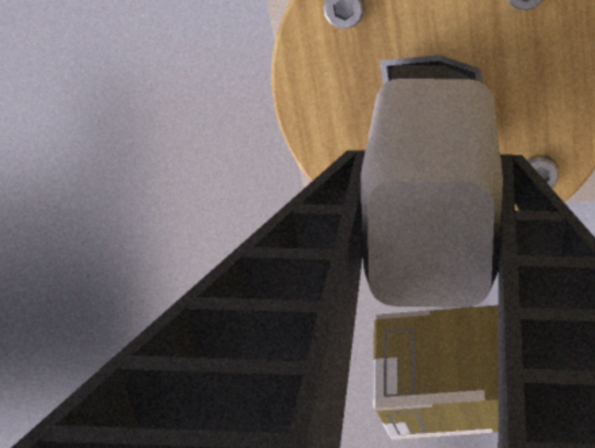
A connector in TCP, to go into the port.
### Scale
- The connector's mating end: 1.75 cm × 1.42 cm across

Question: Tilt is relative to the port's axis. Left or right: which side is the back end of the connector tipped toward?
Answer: Right

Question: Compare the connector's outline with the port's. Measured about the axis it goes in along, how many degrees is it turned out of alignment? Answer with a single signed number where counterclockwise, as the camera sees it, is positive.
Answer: -7 degrees
